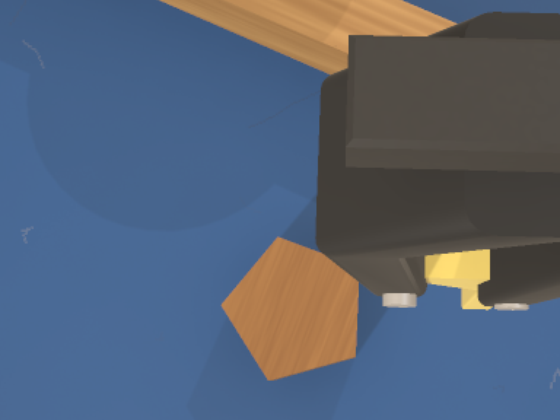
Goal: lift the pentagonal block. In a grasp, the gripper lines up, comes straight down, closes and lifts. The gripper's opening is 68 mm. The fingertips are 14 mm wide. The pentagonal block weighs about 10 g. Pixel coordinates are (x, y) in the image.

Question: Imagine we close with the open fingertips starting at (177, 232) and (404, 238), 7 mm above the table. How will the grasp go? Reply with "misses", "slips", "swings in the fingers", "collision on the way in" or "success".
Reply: slips
